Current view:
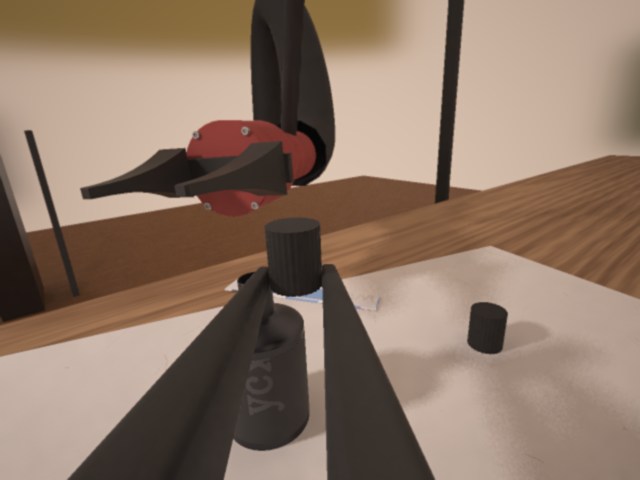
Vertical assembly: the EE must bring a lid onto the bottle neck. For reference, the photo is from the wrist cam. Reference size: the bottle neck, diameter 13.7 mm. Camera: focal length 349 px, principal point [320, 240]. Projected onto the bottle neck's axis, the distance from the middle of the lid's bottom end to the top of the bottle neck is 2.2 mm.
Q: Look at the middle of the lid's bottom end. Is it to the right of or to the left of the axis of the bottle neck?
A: right
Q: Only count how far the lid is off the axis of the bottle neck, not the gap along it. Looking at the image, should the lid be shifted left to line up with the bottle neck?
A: Yes
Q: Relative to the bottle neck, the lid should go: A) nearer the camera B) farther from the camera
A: B
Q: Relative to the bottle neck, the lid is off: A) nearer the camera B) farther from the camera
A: A
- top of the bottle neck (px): [254, 278]
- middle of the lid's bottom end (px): [296, 284]
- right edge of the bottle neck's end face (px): [271, 276]
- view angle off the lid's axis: 64 degrees
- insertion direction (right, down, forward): [0.04, 0.95, 0.32]
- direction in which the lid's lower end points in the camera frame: [0.04, 0.95, 0.32]
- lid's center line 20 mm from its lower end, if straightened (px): [292, 232]
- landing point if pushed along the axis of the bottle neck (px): [296, 290]
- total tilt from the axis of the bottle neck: 0 degrees
